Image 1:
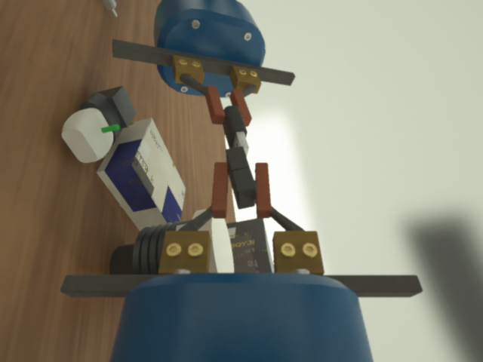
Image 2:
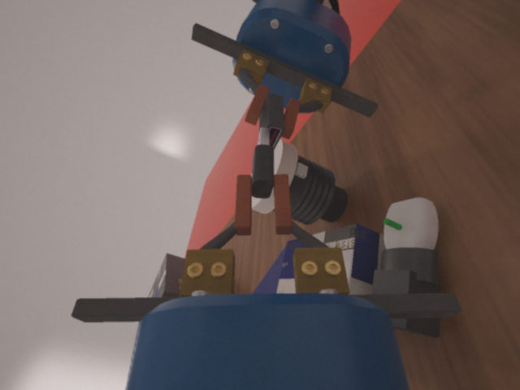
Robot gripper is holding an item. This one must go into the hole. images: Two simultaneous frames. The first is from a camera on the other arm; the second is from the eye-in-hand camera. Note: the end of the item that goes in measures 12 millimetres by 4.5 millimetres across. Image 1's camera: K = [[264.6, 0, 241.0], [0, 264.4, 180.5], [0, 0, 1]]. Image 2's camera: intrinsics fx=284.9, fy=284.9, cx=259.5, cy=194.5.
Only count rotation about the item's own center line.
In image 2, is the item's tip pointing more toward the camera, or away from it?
away

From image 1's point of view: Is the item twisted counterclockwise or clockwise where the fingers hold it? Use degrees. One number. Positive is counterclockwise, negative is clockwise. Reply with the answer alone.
8

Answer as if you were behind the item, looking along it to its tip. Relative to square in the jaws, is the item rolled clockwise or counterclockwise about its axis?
clockwise

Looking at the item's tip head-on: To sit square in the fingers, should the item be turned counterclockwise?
no
